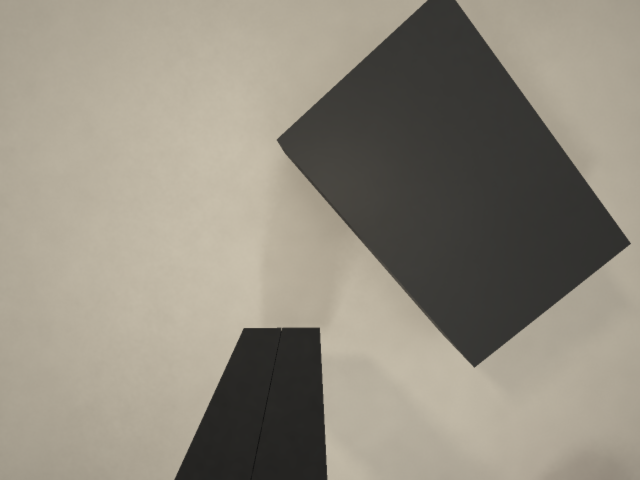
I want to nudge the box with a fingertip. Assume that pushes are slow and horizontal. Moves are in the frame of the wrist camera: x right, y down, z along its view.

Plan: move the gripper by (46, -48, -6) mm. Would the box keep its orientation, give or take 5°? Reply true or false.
true

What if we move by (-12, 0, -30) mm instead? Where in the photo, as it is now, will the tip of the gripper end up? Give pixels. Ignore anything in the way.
(217, 407)

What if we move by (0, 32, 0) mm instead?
(282, 452)

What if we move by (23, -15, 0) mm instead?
(351, 313)
